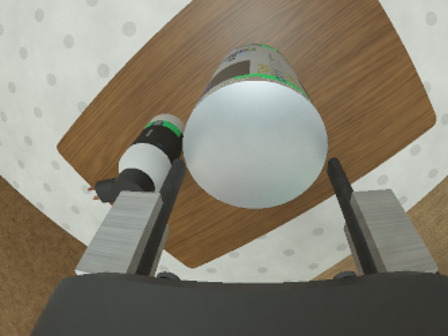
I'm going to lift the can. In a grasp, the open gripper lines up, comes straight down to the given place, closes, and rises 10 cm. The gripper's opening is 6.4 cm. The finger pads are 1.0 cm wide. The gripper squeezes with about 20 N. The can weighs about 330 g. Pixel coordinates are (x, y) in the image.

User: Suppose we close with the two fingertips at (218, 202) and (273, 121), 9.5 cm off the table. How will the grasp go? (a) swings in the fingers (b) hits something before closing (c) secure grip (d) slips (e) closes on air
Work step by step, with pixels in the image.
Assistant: Way in: a finger hits the can at (288, 141).
Answer: b
